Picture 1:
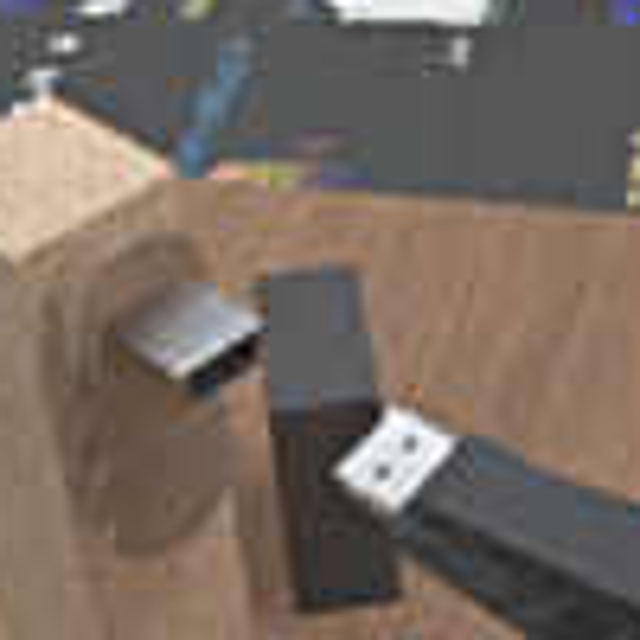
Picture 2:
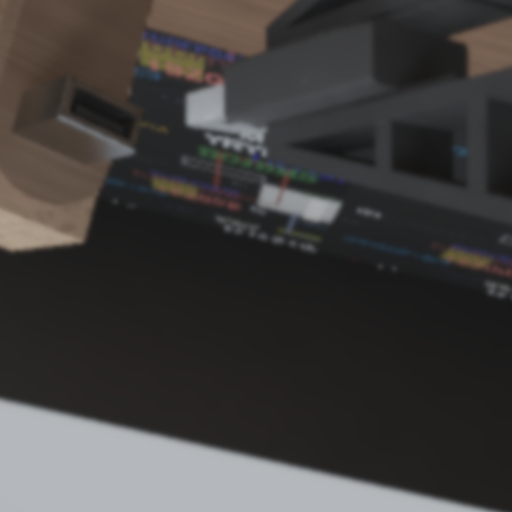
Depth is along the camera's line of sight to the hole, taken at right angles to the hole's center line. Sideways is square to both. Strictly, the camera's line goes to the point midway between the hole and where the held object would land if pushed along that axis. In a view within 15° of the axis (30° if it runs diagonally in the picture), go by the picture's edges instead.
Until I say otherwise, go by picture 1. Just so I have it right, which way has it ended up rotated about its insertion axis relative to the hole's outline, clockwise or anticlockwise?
Anticlockwise
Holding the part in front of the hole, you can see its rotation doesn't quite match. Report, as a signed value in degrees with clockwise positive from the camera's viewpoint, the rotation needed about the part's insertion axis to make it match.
+16.1 degrees
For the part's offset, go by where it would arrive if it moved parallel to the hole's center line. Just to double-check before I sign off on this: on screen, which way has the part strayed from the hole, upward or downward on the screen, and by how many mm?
Upward, 1.5 mm
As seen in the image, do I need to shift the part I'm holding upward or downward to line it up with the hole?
downward
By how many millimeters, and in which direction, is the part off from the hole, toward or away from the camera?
5.1 mm toward the camera
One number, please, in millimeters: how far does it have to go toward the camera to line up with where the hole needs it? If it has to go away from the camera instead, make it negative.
-5.1 mm
